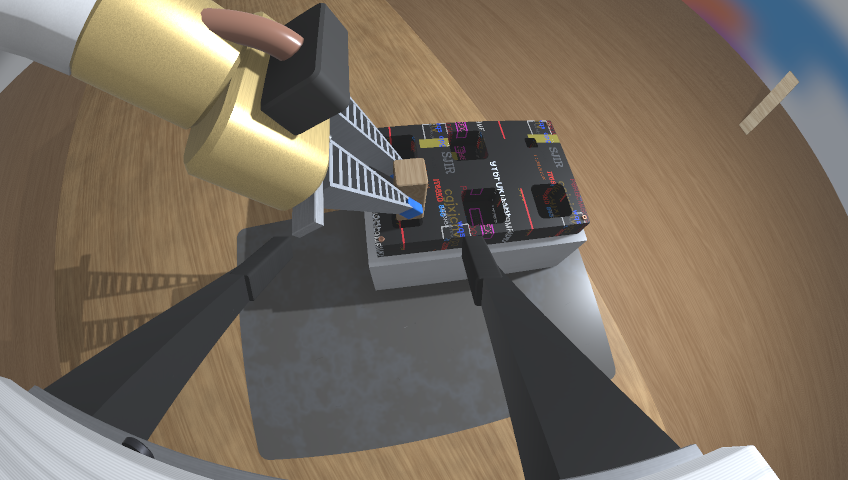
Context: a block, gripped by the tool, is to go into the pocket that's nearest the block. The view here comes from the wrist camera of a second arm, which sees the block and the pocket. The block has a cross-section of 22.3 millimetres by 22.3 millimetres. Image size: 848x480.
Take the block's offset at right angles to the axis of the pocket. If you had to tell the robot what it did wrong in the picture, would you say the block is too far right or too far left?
I'd say it's too far right.
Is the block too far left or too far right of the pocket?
right
